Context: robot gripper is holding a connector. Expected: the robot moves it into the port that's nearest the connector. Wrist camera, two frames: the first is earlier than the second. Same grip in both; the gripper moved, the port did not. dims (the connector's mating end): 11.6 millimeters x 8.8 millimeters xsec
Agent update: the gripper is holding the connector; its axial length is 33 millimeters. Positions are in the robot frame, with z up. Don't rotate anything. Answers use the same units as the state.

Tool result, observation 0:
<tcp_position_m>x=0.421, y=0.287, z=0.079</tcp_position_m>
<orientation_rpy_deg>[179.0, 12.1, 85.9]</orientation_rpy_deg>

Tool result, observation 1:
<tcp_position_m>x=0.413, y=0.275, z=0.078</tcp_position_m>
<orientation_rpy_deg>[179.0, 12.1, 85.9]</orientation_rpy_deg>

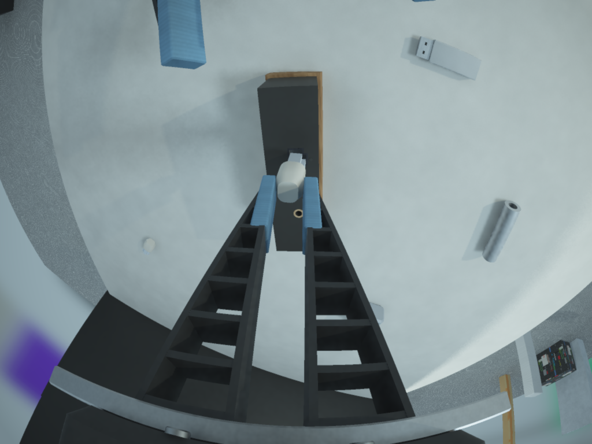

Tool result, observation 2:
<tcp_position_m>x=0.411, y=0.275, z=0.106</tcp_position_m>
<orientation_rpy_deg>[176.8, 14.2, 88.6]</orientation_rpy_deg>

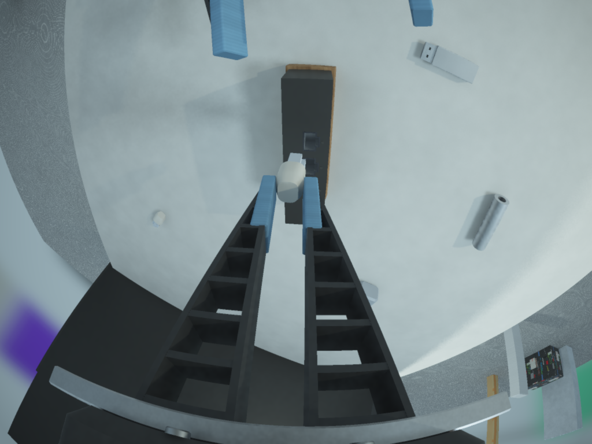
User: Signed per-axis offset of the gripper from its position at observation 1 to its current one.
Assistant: x=-0.002, y=0.000, z=0.028
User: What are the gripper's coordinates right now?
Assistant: x=0.411, y=0.275, z=0.106
